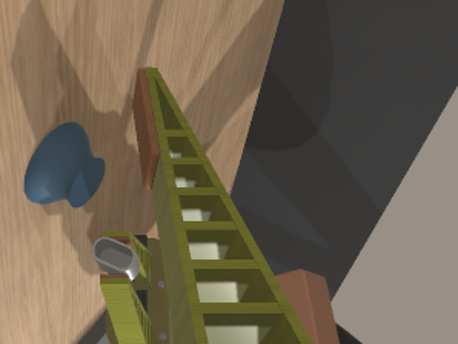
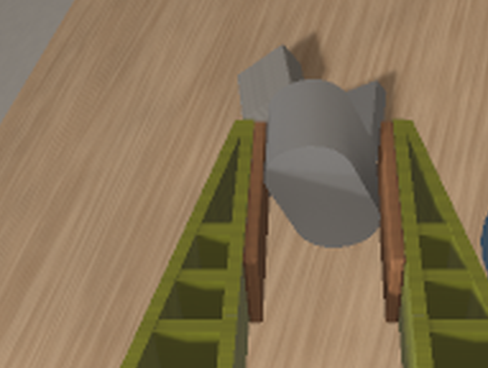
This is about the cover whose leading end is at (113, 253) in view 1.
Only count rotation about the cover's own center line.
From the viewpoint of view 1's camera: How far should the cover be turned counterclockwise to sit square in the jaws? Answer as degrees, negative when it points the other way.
24
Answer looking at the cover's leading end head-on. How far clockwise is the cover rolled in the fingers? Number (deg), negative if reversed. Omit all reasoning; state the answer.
24
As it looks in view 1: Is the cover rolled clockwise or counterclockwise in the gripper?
Clockwise
